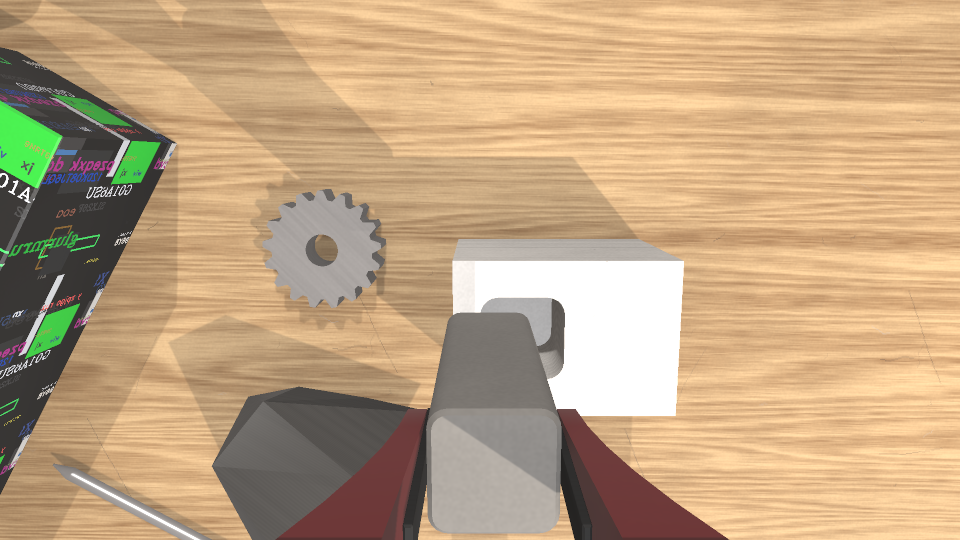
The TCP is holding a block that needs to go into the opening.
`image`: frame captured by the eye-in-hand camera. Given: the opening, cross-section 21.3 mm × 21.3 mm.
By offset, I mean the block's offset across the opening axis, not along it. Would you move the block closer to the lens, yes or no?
No
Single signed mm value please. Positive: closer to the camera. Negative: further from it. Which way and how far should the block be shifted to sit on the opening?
-4
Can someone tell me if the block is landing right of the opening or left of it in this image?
It's landing left of it.
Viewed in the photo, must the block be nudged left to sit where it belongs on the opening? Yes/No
No
